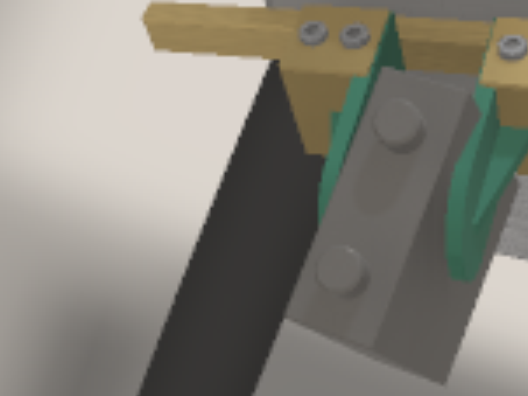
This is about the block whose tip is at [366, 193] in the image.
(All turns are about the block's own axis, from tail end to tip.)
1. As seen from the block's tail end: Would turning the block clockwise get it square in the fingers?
yes

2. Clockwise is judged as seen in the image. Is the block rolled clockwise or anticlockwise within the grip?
clockwise

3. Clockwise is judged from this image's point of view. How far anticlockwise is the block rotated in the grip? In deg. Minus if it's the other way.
-12
